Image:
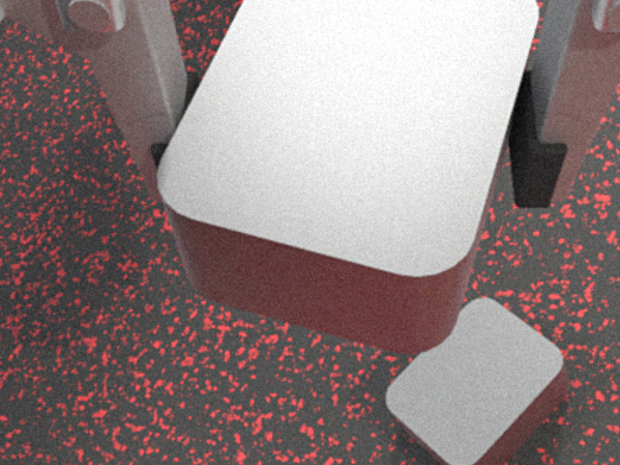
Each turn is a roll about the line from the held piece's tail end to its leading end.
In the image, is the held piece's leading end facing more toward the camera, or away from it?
Away
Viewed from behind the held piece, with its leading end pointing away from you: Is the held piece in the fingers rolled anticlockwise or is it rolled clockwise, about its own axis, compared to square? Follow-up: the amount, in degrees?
Clockwise, 17°
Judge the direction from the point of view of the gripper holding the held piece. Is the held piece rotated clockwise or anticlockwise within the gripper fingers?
Clockwise
